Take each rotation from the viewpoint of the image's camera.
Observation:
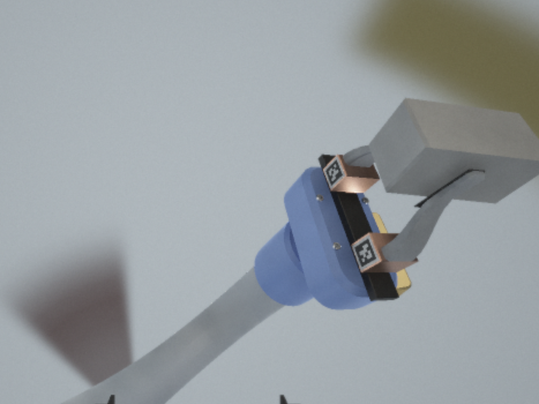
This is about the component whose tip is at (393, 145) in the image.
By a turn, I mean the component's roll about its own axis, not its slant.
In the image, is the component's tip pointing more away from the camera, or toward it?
toward
